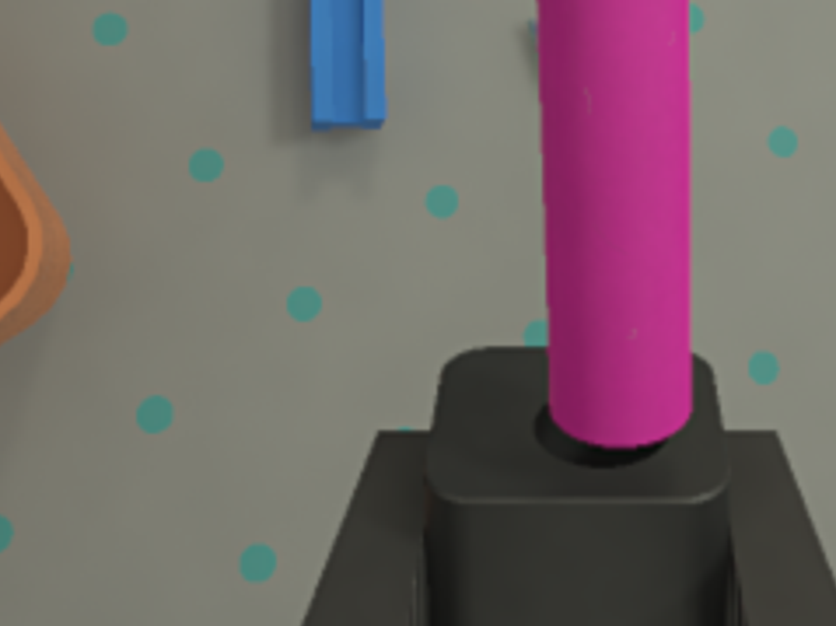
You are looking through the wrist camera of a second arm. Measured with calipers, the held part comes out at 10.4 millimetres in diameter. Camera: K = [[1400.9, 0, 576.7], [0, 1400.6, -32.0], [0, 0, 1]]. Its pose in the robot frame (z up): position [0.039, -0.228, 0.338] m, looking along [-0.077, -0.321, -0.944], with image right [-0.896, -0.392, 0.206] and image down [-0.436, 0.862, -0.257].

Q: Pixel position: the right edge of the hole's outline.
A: (670, 427)

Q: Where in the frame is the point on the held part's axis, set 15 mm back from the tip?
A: (617, 218)

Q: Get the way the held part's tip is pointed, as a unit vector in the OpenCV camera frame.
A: [0.03, 0.96, 0.27]

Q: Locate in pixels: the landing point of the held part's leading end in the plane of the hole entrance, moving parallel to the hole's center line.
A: (619, 470)

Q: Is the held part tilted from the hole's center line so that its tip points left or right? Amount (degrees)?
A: 1° right

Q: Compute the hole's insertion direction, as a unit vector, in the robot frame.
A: [-0.44, 0.74, -0.51]

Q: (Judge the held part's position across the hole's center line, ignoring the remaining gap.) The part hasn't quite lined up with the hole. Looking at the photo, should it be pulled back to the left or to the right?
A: It should be pulled back to the left.

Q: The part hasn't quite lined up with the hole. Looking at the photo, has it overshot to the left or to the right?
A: It has overshot to the right.

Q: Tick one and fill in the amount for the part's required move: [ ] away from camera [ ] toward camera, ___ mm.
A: Away from camera, 5.7 mm

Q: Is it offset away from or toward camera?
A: Toward

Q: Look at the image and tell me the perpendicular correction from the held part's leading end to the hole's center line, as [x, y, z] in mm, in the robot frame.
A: [1.4, -2.6, -5.1]

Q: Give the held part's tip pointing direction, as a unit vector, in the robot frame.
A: [-0.46, 0.73, -0.50]

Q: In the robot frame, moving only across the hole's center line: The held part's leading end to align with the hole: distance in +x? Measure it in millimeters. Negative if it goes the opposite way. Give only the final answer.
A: 1.4
